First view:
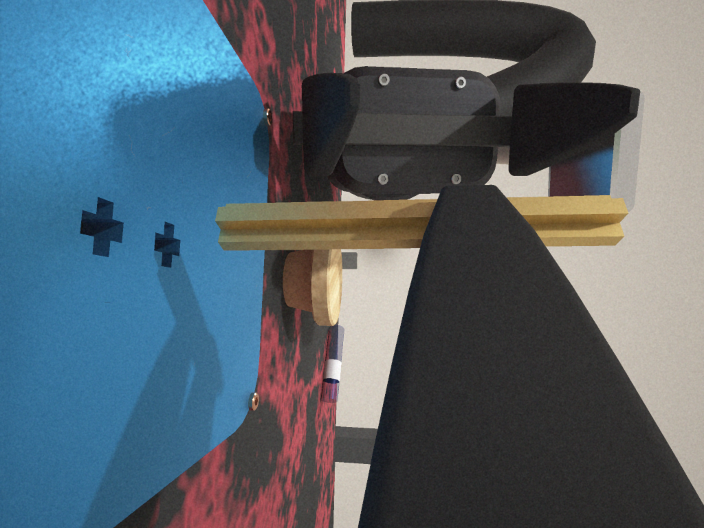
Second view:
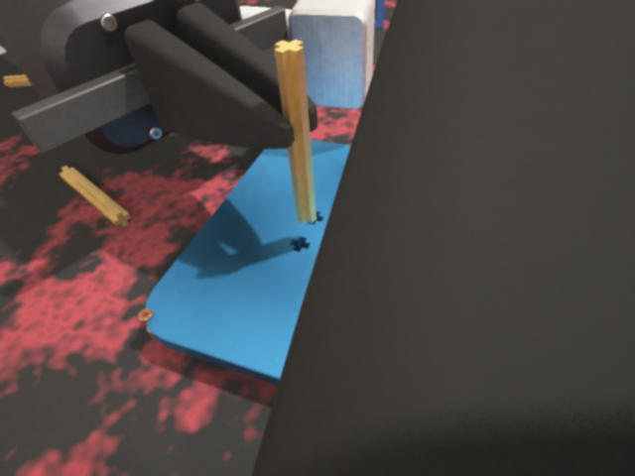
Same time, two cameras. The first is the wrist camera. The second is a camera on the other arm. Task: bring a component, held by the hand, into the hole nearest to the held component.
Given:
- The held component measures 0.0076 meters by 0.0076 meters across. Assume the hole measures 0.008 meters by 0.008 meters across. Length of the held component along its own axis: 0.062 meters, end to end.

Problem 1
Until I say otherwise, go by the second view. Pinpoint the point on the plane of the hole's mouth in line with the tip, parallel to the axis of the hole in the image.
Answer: [309, 238]
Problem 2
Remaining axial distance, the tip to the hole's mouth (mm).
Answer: 12 mm
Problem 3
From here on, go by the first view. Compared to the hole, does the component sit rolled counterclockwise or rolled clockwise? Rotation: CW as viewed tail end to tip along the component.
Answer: Clockwise
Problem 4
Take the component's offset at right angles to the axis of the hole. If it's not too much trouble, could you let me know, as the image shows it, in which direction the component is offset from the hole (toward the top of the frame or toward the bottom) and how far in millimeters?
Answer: Toward the top of the frame, 3 mm
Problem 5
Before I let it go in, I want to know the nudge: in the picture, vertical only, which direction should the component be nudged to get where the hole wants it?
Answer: Down
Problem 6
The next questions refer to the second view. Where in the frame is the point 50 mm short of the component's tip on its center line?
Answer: [293, 91]
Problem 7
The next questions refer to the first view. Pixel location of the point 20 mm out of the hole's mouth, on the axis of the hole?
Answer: [276, 246]
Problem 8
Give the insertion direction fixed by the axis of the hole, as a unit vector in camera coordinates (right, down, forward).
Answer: [-0.99, -0.01, 0.11]
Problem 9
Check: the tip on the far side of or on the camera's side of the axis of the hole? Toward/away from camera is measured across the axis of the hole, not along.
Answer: Camera's side
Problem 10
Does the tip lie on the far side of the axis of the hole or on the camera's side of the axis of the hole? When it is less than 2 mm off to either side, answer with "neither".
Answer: Camera's side
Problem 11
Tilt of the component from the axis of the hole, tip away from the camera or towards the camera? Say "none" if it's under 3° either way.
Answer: none
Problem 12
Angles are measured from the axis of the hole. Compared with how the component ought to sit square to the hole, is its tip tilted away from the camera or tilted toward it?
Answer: Toward it
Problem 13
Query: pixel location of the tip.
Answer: [225, 227]
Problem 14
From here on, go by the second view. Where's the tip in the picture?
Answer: [306, 216]
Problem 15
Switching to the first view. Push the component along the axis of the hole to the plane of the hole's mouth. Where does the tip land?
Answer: [156, 226]
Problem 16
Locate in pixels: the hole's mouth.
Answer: [168, 244]
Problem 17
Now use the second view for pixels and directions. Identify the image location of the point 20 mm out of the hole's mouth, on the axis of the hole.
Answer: [294, 206]
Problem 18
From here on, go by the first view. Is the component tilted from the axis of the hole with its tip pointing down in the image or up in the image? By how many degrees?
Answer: Down, 1°
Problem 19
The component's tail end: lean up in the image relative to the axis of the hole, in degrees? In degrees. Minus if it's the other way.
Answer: 1
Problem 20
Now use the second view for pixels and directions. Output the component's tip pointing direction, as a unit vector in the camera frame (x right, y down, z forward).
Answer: [0.04, 0.66, 0.75]
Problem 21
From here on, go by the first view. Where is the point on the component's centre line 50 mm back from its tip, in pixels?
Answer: [531, 221]
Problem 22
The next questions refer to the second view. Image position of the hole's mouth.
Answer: [299, 244]
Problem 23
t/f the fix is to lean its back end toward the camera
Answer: false
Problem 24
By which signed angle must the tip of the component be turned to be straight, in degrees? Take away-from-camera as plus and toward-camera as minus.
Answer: -2°
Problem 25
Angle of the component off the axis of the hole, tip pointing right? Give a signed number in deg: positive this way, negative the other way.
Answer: -1
